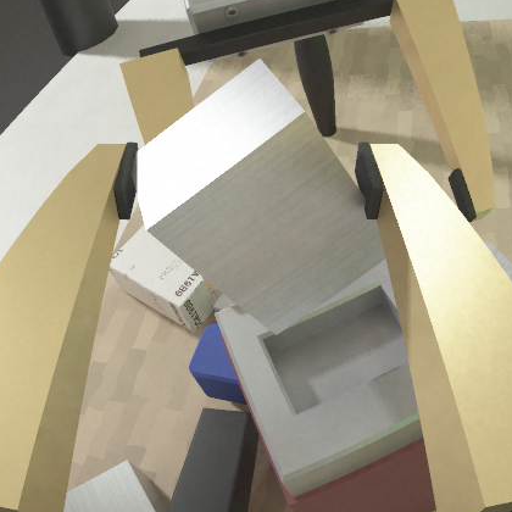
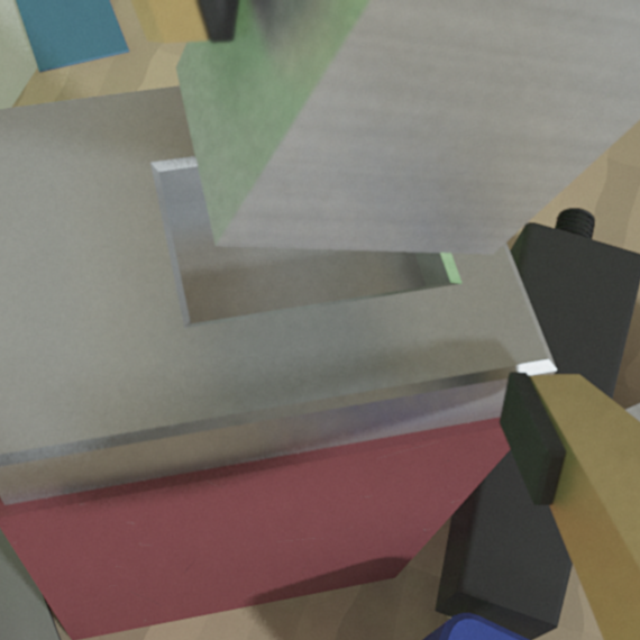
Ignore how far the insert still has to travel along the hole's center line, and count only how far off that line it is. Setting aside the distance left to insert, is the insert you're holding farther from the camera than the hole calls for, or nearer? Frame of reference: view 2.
Nearer
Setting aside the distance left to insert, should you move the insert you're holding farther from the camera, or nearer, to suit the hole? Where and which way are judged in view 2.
Farther
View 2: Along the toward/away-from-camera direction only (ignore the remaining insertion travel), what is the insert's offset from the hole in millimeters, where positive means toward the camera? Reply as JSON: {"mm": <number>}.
{"mm": 9}
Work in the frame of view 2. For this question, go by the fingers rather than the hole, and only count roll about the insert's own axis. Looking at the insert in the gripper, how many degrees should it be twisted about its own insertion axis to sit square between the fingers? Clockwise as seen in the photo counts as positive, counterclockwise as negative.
21°
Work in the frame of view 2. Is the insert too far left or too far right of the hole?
right
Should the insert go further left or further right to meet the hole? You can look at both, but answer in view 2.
left
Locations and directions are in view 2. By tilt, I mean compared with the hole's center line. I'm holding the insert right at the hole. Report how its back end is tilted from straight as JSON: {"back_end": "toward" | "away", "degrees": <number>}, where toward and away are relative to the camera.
{"back_end": "away", "degrees": 7}
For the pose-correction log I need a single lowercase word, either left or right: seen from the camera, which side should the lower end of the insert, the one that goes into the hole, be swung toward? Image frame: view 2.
right
